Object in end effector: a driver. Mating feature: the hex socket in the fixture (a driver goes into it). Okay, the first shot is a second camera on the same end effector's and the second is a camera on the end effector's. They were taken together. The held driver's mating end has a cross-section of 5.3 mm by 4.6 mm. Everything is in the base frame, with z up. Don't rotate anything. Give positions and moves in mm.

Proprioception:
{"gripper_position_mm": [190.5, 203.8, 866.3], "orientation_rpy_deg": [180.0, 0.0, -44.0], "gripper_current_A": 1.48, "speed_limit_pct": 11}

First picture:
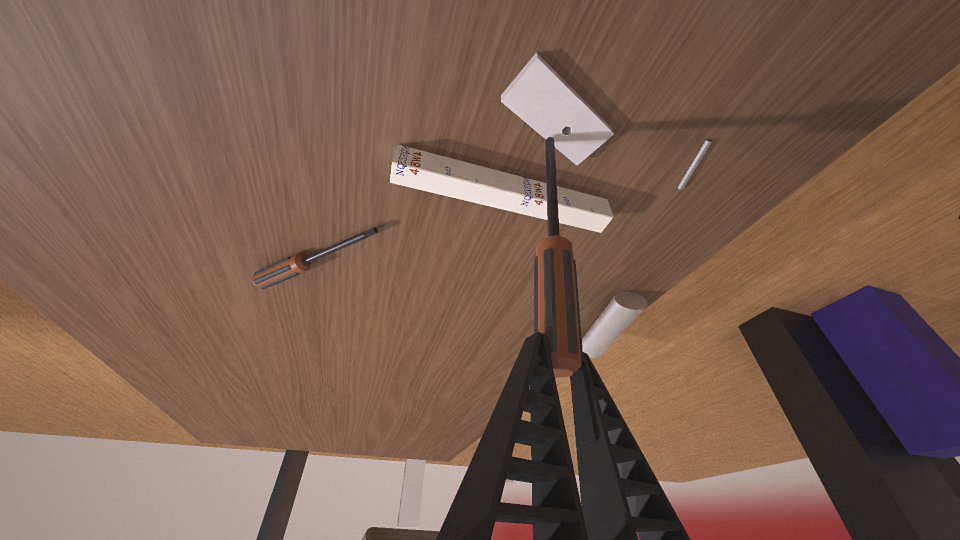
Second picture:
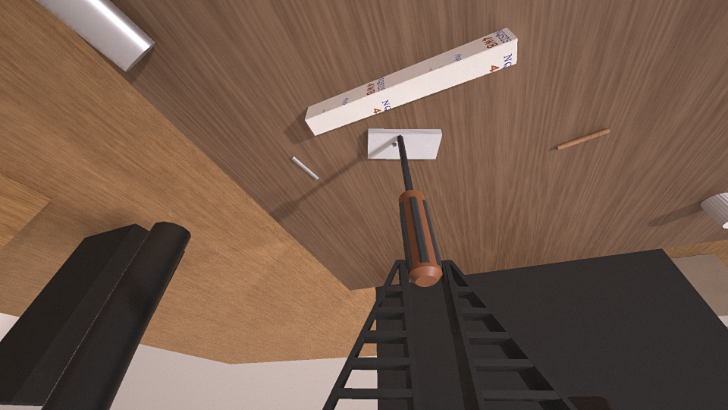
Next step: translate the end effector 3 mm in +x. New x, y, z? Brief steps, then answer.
Now at [190.5, 203.8, 866.3]
Move by [3.0, 0.0, 0.0]
x: 190.5 + 3.0 = 193.5
y: 203.8 + 0.0 = 203.8
z: 866.3 + 0.0 = 866.3
Answer: [193.5, 203.8, 866.3]
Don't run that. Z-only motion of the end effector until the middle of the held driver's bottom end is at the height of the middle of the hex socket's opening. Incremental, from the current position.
[0.0, 0.0, -2.1]
